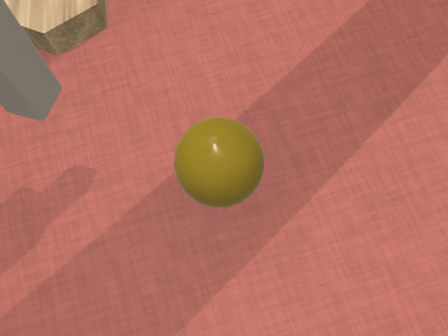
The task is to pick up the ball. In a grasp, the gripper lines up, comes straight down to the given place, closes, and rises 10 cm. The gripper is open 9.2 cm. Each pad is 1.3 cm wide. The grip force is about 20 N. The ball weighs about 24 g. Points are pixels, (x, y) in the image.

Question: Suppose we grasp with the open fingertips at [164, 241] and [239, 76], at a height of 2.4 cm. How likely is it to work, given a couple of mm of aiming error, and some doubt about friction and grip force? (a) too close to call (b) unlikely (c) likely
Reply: c
